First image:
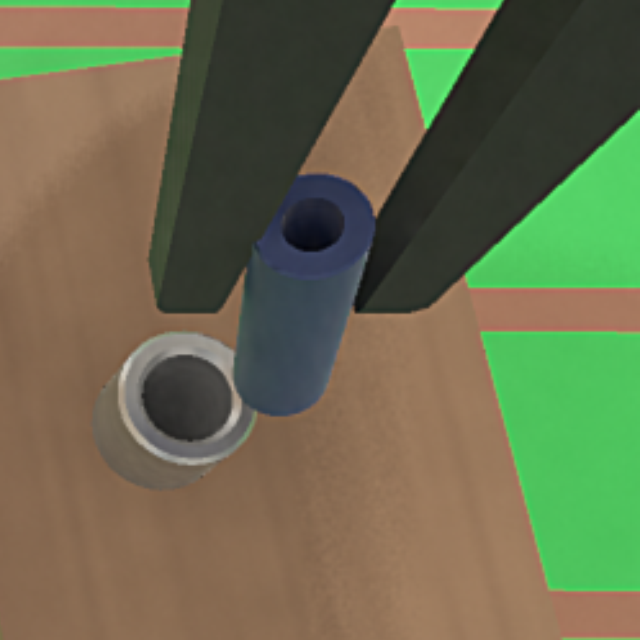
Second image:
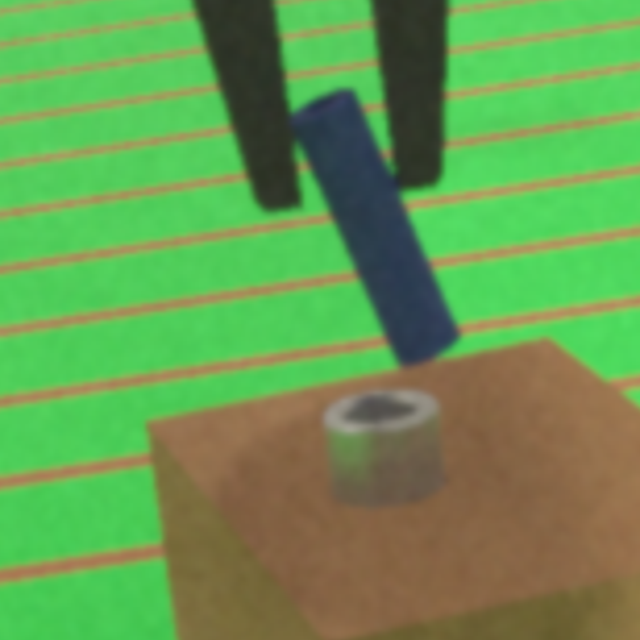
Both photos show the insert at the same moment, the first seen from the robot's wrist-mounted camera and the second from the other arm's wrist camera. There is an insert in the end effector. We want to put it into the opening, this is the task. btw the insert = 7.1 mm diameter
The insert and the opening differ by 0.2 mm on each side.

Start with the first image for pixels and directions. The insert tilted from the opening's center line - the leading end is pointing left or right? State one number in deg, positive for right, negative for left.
17.4

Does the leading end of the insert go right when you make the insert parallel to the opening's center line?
no

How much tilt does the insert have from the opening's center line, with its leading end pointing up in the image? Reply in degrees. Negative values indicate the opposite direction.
-1.5

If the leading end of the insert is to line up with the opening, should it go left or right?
left

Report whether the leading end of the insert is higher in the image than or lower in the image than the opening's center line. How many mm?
0 mm
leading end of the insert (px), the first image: (280, 373)
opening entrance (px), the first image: (189, 395)
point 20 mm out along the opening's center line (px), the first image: (286, 302)
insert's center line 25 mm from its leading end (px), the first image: (310, 235)
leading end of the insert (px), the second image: (428, 349)
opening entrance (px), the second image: (380, 408)
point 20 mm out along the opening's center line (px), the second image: (359, 210)
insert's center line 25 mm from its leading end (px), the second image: (327, 118)
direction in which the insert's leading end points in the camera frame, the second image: [0.42, 0.79, 0.44]
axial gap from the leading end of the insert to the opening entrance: 5 mm
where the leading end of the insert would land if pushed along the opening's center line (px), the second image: (433, 399)
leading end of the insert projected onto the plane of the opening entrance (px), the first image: (255, 394)
